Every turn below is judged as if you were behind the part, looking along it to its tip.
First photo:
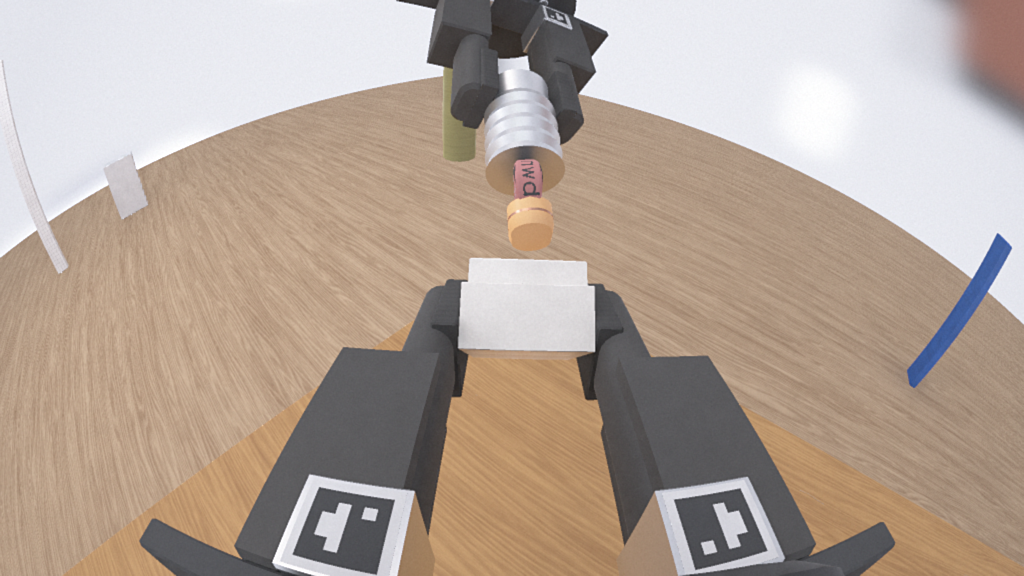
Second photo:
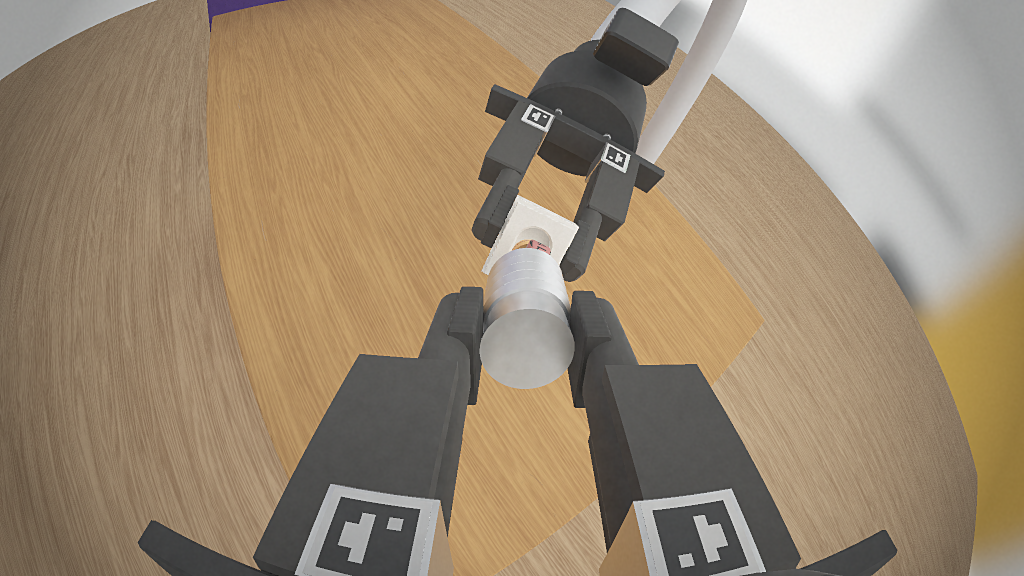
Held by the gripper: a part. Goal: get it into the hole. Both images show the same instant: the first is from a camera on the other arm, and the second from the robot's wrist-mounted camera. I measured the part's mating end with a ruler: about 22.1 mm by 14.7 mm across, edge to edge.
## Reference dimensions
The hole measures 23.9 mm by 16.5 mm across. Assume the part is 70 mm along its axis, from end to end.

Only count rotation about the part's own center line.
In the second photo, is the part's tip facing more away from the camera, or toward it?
Away

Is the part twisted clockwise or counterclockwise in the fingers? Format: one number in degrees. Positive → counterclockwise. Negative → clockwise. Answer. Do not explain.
-25
